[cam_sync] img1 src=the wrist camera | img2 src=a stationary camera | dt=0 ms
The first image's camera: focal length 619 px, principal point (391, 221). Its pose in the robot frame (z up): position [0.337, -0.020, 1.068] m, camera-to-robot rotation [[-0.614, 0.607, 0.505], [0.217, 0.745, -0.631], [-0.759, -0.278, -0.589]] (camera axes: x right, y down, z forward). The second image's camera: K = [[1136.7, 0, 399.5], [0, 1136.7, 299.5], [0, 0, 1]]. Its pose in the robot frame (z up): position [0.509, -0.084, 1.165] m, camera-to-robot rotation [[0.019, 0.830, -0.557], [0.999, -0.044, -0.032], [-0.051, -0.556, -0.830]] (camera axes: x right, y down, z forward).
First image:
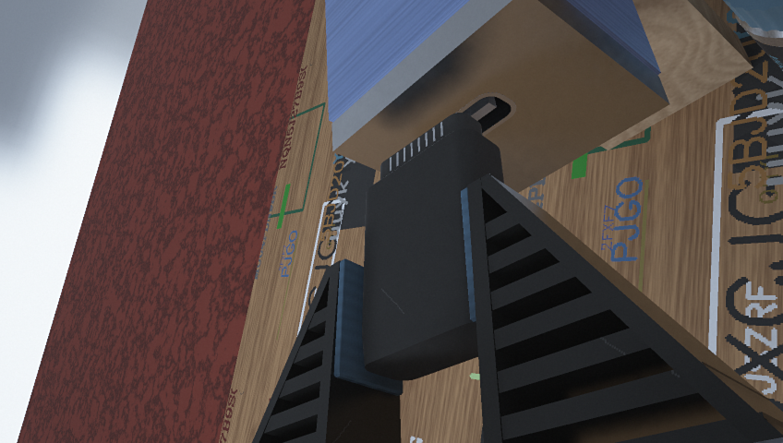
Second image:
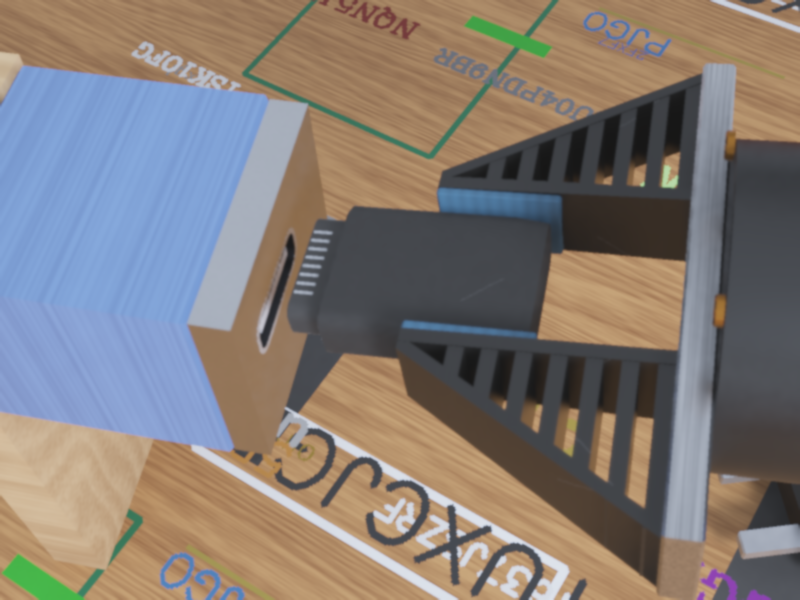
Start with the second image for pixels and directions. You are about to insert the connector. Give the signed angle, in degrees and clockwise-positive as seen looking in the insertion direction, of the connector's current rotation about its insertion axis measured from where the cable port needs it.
+3°

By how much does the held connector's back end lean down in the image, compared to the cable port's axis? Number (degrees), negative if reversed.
-3

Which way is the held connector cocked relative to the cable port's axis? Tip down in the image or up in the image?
down

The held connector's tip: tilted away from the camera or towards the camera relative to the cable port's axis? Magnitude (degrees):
away, 5 deg

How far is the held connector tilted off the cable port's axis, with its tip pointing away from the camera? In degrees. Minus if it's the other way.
+5

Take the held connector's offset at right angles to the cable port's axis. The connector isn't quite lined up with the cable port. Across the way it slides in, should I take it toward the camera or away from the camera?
away
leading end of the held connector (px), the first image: (428, 147)
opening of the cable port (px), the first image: (460, 131)
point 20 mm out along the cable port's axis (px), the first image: (473, 211)
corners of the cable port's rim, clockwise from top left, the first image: (407, 153), (489, 92), (517, 108), (435, 165)
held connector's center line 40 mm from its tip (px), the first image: (436, 331)
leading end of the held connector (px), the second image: (306, 274)
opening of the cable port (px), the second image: (277, 289)
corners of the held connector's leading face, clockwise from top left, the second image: (318, 212), (325, 239), (293, 337), (284, 312)
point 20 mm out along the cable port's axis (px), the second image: (377, 304)
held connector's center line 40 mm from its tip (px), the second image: (518, 292)
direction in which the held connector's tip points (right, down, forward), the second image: [-0.97, -0.09, 0.24]
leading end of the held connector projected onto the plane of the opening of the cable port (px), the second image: (269, 268)
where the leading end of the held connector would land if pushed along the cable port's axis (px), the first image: (425, 119)

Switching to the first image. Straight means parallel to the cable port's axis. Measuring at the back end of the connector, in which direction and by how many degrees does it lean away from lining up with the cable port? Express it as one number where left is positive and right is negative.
+4°

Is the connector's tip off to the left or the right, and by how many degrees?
The right, 4°
